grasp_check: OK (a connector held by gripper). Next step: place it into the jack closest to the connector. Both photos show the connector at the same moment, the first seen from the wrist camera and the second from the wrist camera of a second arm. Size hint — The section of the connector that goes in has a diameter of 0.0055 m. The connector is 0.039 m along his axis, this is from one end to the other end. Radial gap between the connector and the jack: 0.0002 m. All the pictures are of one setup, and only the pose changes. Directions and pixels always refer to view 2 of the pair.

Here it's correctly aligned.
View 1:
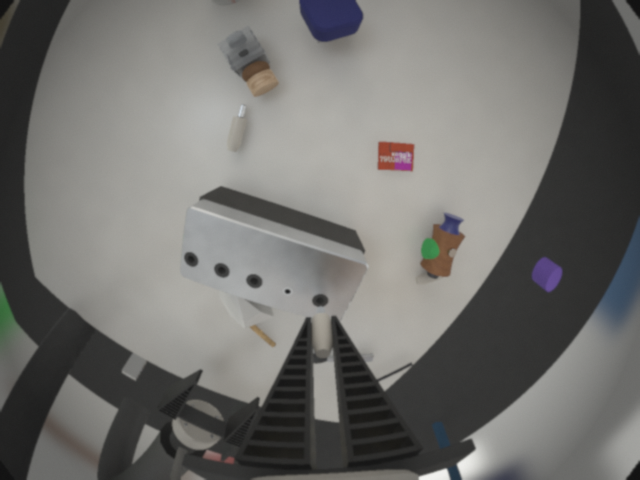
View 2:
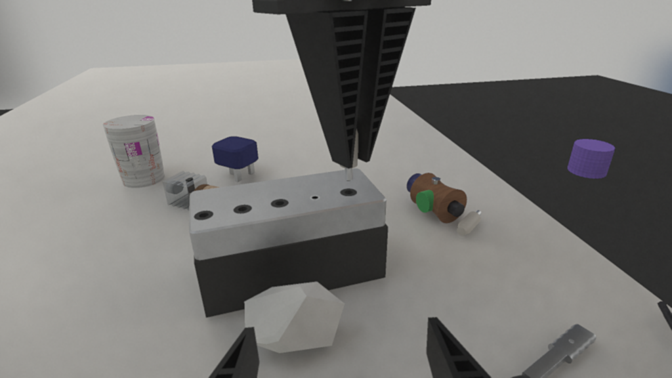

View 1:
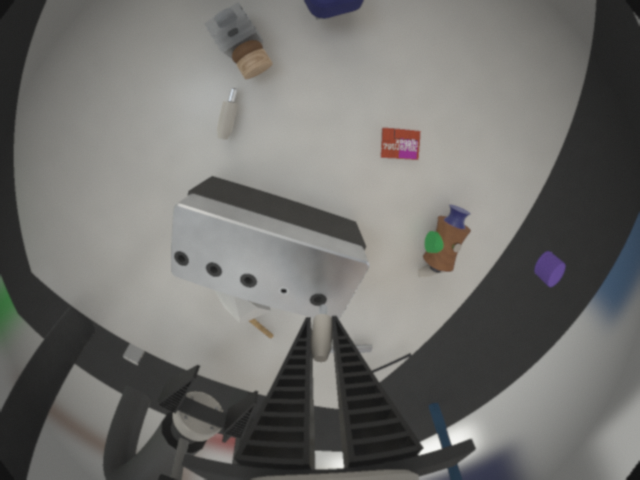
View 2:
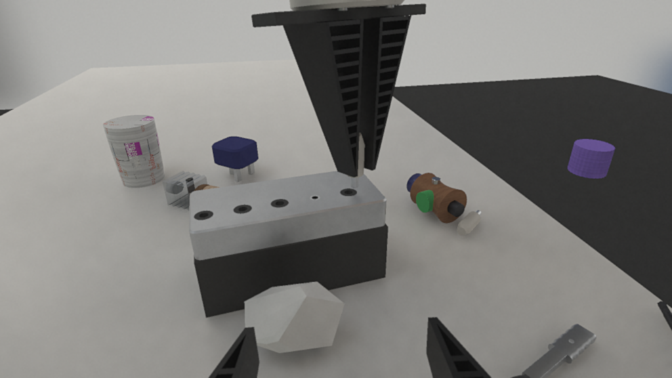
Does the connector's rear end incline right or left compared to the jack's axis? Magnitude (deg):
0°

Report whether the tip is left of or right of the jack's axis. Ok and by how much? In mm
4.0 mm right

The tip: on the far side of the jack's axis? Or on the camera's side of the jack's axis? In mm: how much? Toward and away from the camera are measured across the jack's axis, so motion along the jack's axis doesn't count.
0.3 mm to the far side
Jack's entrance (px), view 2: (348, 192)

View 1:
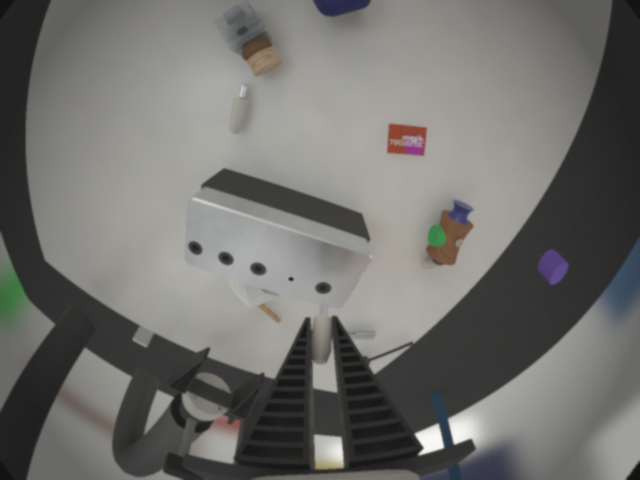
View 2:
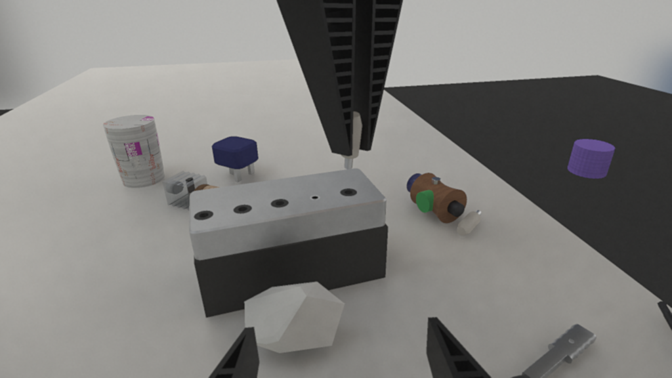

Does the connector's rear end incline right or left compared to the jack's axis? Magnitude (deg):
5° right

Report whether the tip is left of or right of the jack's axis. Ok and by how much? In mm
0.3 mm left

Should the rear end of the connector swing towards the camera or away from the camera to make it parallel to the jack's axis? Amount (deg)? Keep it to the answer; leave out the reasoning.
11° away

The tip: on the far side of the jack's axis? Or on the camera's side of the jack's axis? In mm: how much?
1.4 mm to the far side
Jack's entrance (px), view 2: (348, 192)

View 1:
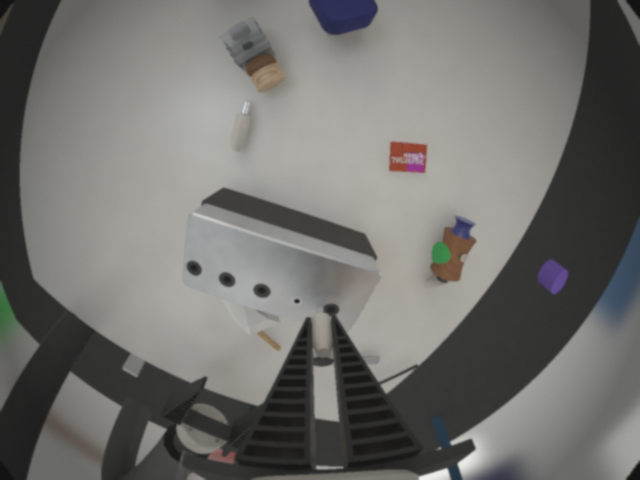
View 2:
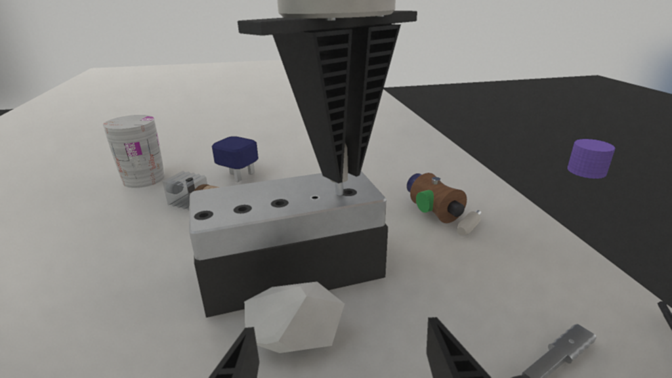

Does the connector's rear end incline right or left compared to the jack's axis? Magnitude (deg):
2° left

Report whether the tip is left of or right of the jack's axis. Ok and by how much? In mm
6.0 mm left

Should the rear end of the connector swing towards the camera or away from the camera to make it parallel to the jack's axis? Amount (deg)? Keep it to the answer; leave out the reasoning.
3° towards

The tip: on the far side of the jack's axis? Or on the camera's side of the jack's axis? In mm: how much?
3.6 mm to the camera's side
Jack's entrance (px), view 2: (348, 192)
